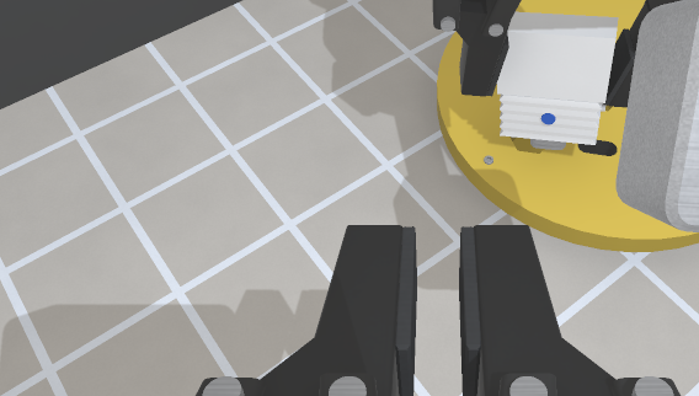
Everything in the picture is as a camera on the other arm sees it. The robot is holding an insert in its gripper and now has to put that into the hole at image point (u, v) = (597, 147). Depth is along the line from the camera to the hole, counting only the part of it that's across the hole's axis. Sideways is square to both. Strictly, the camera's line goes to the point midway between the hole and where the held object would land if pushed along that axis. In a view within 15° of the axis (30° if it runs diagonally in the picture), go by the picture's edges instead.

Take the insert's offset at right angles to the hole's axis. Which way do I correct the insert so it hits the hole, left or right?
right
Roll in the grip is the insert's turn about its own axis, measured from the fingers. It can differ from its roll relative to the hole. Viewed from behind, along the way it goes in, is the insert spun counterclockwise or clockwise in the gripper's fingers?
clockwise
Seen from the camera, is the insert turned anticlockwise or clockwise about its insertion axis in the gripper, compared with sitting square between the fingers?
Clockwise
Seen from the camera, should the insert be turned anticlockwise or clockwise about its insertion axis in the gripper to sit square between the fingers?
Anticlockwise
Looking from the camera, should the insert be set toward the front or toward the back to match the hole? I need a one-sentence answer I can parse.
It should be set toward the back.
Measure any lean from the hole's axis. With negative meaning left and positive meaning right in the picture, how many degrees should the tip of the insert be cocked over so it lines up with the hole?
-8°
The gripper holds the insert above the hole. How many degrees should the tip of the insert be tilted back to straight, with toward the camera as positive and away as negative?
-6°
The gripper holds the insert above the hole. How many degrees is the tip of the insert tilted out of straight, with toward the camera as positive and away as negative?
+6°
